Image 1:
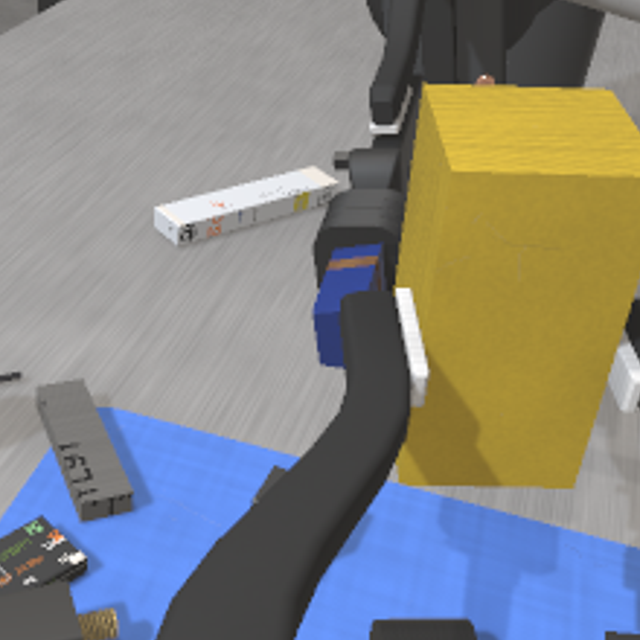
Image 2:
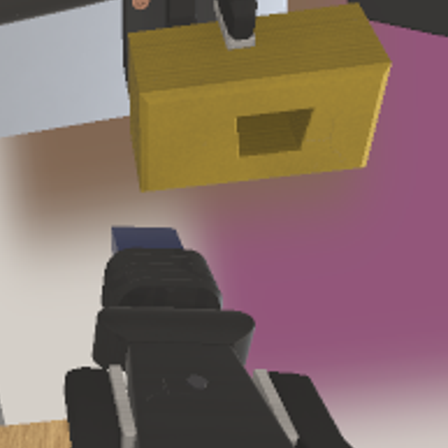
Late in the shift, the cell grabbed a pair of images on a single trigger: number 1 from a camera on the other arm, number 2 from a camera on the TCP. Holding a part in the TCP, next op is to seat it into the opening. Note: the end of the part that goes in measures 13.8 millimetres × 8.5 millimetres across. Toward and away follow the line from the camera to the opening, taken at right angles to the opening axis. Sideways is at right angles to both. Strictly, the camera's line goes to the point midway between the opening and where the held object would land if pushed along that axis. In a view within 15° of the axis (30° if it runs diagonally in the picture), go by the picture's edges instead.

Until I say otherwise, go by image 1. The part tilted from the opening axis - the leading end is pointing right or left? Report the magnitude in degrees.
left, 15°

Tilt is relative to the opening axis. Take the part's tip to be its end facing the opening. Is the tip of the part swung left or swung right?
It's swung left.

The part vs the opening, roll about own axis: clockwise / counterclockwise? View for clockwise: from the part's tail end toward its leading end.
clockwise

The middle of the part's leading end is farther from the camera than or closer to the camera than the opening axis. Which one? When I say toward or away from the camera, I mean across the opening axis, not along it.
farther

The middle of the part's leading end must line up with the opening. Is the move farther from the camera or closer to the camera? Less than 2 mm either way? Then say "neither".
closer

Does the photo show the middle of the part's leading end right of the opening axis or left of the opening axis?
left

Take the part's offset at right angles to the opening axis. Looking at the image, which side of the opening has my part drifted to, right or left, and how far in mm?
Left, 25.1 mm
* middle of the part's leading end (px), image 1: (340, 340)
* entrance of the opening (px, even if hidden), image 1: (487, 224)
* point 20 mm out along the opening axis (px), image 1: (463, 158)
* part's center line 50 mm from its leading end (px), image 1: (389, 187)
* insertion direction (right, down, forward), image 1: [0.01, 0.61, -0.79]
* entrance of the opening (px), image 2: (272, 134)
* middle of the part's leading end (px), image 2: (139, 244)
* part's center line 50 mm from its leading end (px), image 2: (184, 375)
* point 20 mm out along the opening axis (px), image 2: (294, 196)
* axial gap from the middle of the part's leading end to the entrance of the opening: 8.8 mm
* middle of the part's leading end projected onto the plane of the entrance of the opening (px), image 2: (135, 218)
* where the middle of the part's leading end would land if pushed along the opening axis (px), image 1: (344, 374)
